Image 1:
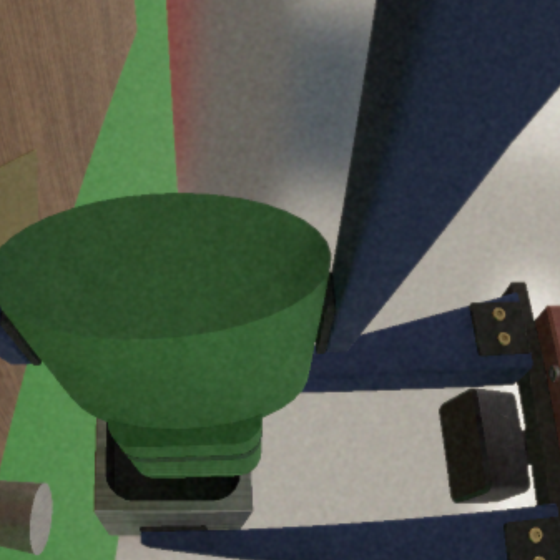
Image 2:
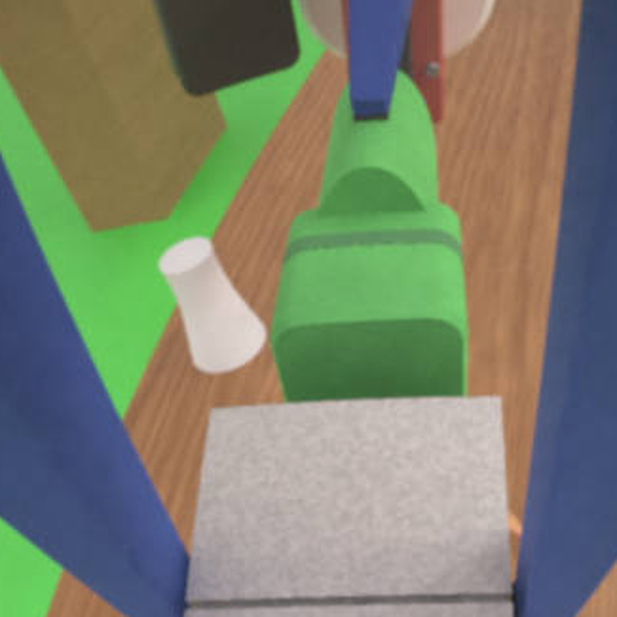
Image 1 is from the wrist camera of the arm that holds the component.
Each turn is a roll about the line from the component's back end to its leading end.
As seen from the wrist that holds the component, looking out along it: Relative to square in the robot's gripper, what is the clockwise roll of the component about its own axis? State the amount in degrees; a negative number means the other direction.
0
